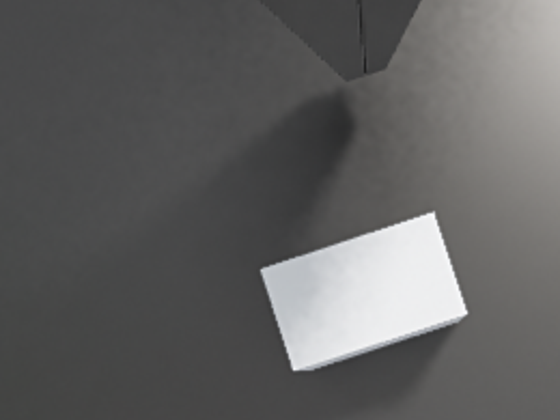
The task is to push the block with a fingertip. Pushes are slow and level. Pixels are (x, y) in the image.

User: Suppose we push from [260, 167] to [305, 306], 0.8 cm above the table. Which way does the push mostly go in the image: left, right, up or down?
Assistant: down

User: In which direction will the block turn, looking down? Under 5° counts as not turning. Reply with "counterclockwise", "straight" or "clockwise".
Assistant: counterclockwise
